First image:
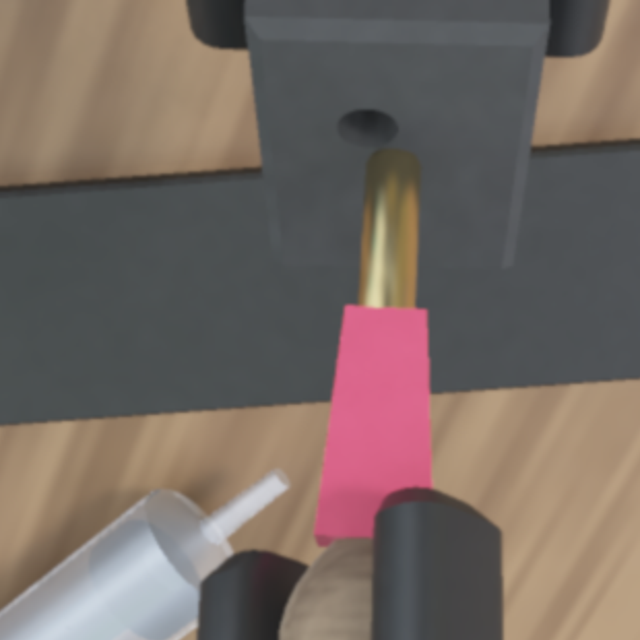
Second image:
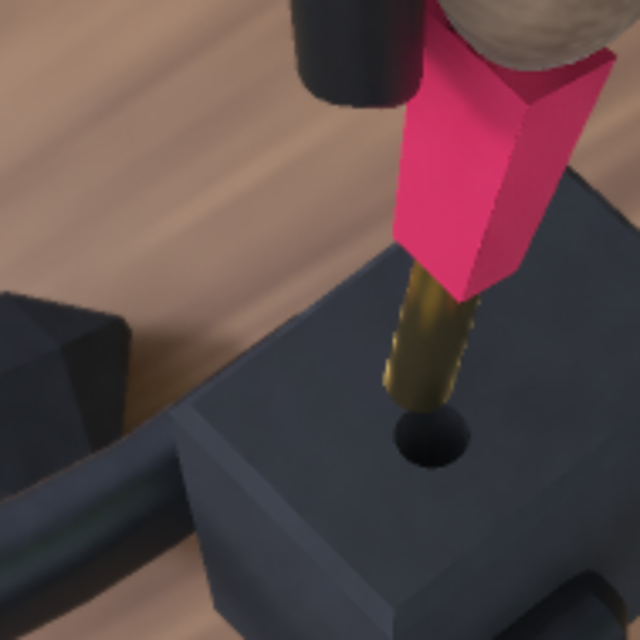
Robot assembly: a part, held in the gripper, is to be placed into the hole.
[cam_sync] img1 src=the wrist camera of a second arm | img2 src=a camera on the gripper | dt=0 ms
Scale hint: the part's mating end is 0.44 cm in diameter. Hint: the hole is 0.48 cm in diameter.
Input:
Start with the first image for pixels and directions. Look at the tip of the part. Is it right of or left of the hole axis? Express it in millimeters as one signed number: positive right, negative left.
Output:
2
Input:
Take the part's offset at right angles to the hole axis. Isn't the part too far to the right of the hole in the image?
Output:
Yes
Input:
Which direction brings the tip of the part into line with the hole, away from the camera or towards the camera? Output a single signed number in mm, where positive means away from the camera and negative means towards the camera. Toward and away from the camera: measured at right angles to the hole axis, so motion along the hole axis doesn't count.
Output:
-1
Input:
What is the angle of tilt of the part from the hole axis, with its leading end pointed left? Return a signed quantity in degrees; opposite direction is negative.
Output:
-2
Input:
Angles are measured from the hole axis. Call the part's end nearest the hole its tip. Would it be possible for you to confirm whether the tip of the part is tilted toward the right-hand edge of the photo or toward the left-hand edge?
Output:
It is tilted toward the right-hand edge.
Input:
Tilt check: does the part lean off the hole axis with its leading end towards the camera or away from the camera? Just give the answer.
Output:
Towards
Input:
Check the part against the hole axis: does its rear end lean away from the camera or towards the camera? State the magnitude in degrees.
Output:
Away, 14 degrees
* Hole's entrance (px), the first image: (367, 128)
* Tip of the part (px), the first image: (394, 157)
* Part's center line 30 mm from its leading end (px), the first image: (374, 539)
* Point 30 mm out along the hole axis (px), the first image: (358, 479)
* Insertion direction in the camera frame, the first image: [0.01, -0.92, 0.40]
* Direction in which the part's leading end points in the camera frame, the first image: [0.05, -0.99, 0.17]
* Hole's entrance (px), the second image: (432, 435)
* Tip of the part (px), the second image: (416, 389)
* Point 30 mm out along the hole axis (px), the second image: (420, 145)
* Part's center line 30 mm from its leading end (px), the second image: (516, 33)
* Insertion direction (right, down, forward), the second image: [-0.01, 0.38, 0.93]
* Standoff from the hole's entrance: 2 mm
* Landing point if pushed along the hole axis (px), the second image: (417, 408)
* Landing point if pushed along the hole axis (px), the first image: (394, 133)
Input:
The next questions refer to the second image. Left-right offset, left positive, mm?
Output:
1 mm
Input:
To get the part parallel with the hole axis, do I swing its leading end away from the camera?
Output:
Yes
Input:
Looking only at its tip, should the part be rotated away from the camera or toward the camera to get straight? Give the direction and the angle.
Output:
Away from the camera, 8°
